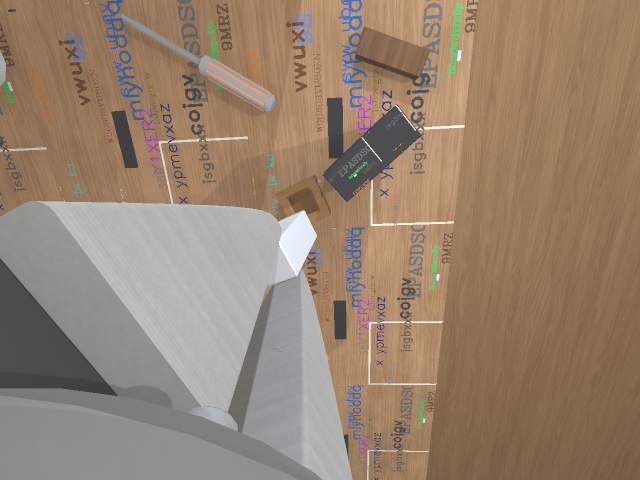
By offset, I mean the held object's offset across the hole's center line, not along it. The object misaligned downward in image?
Yes
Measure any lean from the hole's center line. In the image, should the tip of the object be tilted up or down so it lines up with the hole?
down
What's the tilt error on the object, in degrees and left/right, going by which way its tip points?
6° right
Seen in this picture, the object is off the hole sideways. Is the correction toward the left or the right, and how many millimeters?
Toward the left, 3.5 mm
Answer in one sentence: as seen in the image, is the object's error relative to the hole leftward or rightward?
Its error is rightward.
